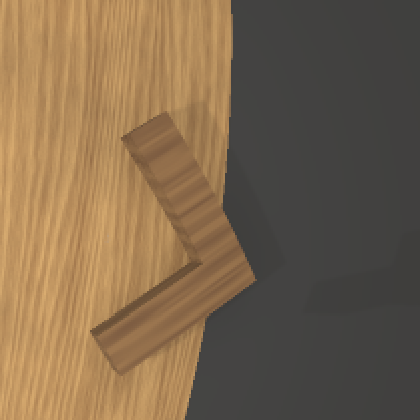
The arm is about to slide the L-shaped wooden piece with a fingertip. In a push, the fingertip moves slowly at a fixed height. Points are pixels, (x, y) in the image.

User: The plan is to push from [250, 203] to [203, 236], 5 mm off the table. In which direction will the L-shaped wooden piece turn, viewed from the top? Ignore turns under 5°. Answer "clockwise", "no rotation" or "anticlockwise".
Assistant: no rotation
